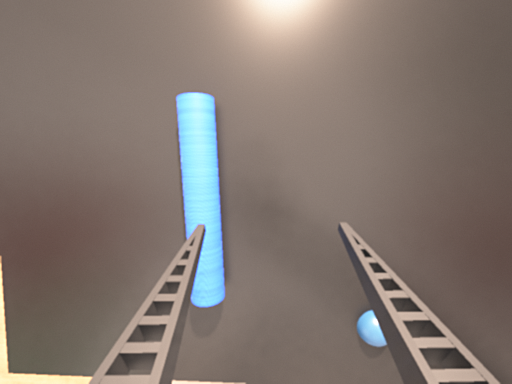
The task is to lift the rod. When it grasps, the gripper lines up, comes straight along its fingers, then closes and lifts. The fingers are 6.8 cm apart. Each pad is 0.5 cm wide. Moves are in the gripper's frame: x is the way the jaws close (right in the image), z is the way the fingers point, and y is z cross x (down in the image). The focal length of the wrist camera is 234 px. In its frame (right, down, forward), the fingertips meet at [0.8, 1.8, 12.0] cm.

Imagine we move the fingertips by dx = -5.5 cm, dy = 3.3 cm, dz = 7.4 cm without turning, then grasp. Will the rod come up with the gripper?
No

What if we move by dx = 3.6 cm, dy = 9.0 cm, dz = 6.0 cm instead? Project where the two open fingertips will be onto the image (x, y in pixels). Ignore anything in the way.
[265, 259] and [338, 258]

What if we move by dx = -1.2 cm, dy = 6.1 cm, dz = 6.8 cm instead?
[211, 230] and [288, 229]
